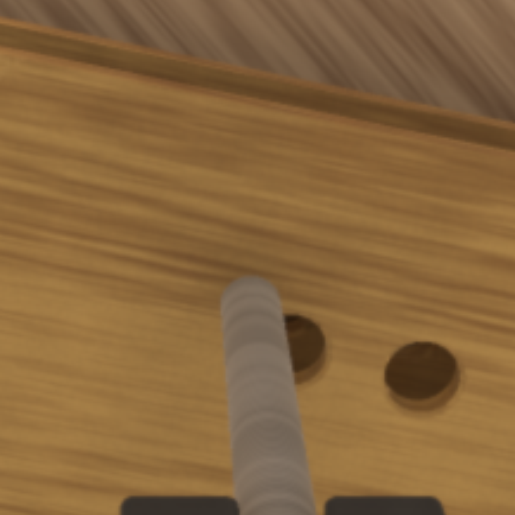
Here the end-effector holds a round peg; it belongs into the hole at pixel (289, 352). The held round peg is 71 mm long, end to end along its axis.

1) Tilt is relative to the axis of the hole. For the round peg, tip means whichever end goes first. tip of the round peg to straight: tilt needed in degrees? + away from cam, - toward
+2°
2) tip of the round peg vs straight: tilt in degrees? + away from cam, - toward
-2°
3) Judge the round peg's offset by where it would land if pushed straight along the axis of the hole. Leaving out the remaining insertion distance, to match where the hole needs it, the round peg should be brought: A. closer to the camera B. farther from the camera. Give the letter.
B
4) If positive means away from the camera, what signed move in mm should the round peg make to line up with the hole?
+8 mm
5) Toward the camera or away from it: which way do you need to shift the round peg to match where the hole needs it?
Away
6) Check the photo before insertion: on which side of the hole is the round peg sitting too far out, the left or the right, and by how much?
The left, 4 mm
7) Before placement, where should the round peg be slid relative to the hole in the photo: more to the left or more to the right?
It should be slid more to the right.
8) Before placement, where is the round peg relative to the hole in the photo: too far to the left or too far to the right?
It's too far to the left.
